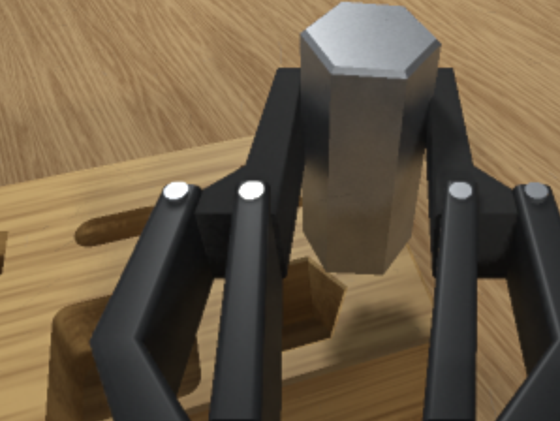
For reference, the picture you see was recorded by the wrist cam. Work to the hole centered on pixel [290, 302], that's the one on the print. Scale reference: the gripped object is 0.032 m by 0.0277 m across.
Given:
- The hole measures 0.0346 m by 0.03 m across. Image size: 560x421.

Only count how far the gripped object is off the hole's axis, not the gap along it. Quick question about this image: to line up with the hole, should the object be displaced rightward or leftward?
It should be displaced leftward.

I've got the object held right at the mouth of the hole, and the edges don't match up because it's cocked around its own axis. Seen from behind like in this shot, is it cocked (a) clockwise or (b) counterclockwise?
a

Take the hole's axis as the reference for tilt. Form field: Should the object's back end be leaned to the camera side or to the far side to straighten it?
The back end should be leaned 2° to the far side.

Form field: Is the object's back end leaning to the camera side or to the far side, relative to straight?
The back end leans 2° to the camera side.

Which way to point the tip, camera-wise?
Toward the camera.

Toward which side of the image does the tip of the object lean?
Left

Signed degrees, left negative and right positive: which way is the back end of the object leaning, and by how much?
+4°

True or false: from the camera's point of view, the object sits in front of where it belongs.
False

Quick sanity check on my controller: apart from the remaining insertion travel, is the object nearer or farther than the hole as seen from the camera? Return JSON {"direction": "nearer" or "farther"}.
{"direction": "farther"}
